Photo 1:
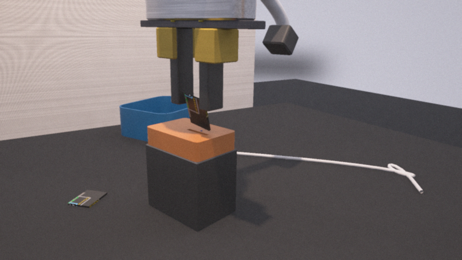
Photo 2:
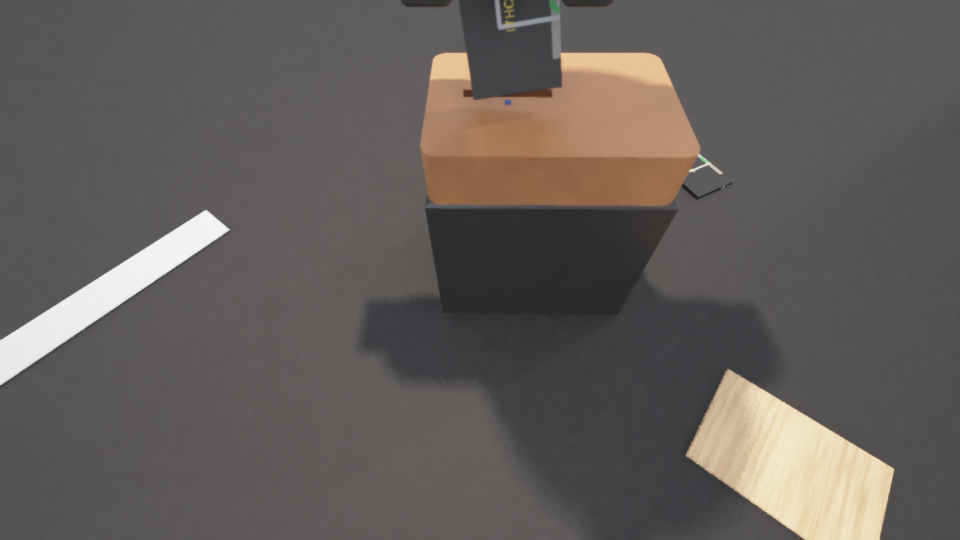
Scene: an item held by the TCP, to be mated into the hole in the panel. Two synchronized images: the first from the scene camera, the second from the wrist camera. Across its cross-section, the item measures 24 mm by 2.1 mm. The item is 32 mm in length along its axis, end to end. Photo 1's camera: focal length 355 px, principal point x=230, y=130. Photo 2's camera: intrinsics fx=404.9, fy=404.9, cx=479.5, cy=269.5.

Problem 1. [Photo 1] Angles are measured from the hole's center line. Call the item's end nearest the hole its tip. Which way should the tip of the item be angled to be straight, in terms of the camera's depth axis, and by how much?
Toward the camera, 20.9°
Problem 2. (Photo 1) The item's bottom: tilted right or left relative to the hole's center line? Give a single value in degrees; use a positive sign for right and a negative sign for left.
9.3
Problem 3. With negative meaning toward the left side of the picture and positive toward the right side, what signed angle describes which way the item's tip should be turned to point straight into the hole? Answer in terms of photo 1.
-9.3°
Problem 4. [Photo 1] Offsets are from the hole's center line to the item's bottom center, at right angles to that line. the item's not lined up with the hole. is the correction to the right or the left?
to the left
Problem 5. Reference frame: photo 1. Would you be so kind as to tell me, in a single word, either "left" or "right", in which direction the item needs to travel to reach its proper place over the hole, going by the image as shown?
left
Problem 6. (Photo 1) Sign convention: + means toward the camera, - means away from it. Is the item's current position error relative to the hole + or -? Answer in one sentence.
The error is -.
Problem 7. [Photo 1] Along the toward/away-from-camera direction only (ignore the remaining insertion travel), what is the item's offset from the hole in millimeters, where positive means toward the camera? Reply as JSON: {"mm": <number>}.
{"mm": -6}
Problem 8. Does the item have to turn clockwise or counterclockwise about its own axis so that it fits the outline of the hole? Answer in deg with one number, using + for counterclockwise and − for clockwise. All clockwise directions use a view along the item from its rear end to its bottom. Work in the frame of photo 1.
0.0
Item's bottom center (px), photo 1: x=200, y=126
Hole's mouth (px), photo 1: x=197, y=132
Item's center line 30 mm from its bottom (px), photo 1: x=194, y=98
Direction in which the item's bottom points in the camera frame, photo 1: [0.11, 0.79, 0.61]
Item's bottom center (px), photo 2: x=517, y=93
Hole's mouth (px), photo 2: x=507, y=93
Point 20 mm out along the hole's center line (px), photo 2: x=511, y=18
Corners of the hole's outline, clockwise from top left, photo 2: x=463, y=89, x=551, y=89, x=552, y=97, x=462, y=97
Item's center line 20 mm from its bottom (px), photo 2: x=509, y=6
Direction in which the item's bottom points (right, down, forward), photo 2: [0.15, 0.82, 0.55]
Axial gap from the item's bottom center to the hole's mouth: 4 mm
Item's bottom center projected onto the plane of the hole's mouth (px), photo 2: x=516, y=105
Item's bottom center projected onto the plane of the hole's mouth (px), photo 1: x=200, y=130
